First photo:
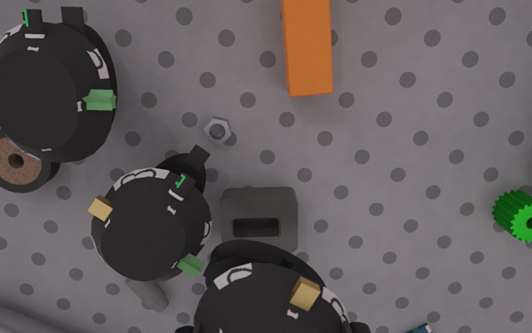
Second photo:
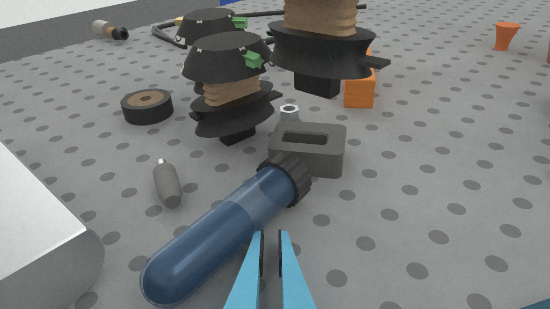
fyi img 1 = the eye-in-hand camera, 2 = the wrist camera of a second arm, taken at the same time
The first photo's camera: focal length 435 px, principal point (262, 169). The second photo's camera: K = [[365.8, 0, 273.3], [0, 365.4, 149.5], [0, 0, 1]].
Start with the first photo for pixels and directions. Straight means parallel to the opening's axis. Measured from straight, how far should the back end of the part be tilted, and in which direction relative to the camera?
2.5°, away from the camera
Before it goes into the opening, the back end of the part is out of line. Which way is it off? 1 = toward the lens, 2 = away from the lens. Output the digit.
1
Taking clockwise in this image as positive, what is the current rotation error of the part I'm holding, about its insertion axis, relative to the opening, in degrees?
+29.5°
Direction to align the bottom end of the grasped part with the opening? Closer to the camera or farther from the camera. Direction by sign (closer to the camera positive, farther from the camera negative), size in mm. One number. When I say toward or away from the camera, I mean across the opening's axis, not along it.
4
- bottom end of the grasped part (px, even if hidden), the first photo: (269, 264)
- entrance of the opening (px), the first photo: (255, 228)
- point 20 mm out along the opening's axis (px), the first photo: (255, 246)
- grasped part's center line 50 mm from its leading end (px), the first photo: (272, 329)
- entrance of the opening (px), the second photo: (304, 137)
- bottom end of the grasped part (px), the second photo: (316, 91)
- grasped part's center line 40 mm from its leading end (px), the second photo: (318, 9)
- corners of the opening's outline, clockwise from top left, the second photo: (284, 130), (327, 134), (325, 144), (280, 140)
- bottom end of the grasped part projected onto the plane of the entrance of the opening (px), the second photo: (315, 142)
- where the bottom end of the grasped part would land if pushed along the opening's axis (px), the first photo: (268, 235)
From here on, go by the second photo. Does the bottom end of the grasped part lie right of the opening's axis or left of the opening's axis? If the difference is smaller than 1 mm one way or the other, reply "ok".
right
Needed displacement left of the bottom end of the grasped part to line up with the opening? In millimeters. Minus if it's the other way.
6
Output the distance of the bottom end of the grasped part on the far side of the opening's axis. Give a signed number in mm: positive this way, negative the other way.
-5
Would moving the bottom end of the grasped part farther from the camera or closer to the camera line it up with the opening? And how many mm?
farther, 5 mm
